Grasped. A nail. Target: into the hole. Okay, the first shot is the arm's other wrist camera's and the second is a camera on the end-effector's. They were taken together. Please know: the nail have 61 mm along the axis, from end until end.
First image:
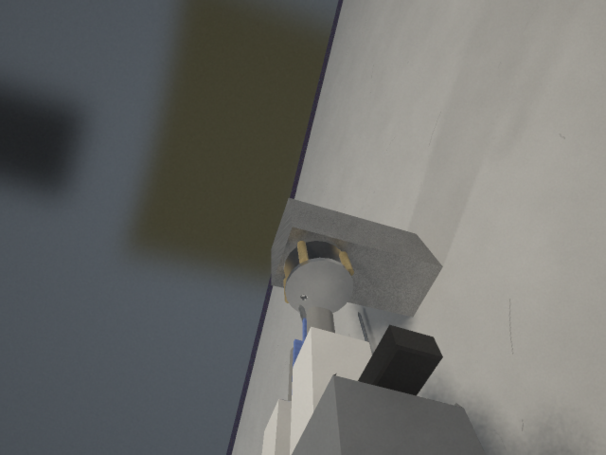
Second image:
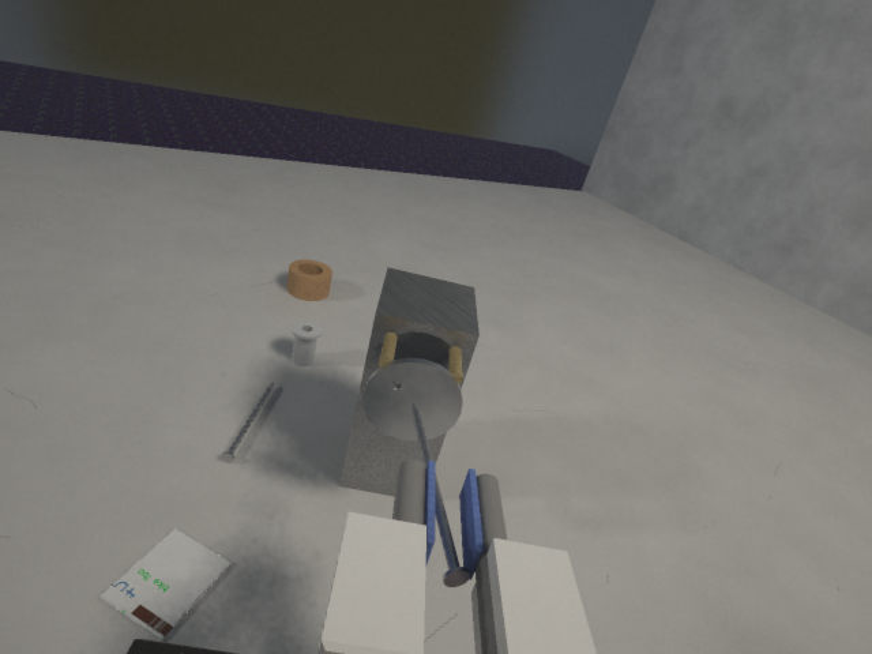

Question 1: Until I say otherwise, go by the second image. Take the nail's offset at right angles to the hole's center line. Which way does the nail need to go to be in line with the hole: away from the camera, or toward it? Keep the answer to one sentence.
It needs to go away from the camera.

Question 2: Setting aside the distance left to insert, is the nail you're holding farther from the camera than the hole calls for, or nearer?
Nearer

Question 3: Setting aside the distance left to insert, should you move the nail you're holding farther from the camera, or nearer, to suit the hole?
Farther

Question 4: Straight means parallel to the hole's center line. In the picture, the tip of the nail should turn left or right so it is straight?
right

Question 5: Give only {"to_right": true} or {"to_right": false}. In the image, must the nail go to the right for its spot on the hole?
{"to_right": false}
